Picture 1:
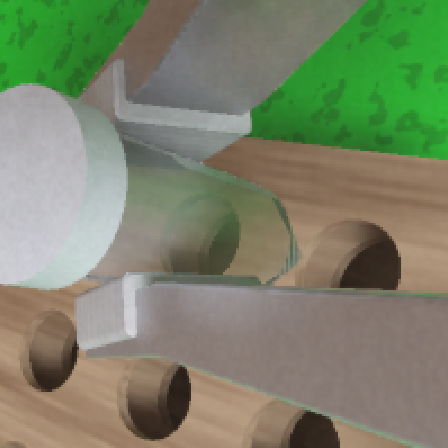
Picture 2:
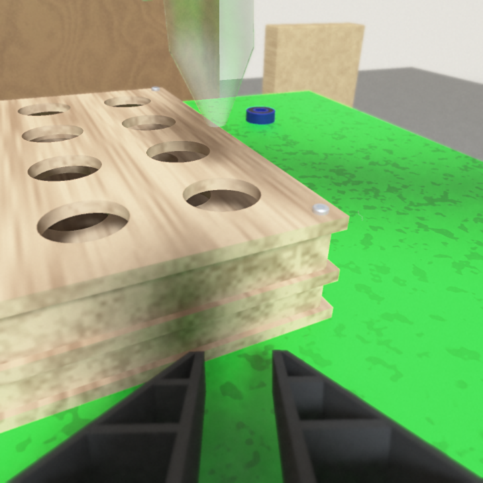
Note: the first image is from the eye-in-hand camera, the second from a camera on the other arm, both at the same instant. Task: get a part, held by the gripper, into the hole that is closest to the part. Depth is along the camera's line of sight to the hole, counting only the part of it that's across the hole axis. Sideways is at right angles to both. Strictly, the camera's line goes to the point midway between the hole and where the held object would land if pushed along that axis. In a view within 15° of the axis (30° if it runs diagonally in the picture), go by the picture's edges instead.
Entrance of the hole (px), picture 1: (345, 274)

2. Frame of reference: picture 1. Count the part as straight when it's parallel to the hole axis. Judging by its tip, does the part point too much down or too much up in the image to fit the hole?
up

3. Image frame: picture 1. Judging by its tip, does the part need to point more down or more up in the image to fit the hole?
down
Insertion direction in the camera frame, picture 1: [0.67, 0.10, 0.73]
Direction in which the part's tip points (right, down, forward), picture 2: [0.03, 0.82, 0.57]
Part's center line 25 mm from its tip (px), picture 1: (215, 237)
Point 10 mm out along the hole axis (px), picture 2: (221, 160)
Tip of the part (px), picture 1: (288, 255)
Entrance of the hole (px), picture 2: (222, 193)

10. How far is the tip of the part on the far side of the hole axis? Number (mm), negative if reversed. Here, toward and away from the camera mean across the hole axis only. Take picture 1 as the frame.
2.4

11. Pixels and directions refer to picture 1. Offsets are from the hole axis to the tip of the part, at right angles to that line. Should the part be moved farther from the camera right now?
No

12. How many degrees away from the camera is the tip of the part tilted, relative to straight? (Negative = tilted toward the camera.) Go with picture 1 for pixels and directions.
2°
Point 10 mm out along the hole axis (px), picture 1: (323, 265)
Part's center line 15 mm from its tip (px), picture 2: (212, 64)
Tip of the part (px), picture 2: (216, 123)
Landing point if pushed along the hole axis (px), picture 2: (217, 190)
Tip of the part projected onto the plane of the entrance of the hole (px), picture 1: (333, 273)

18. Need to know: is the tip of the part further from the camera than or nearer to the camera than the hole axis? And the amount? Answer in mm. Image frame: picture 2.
2.1 mm further

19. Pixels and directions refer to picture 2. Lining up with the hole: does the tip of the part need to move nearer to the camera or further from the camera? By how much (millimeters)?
2.1 mm nearer

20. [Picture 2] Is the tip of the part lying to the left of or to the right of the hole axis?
Left

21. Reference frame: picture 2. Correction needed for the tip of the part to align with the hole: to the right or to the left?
Right
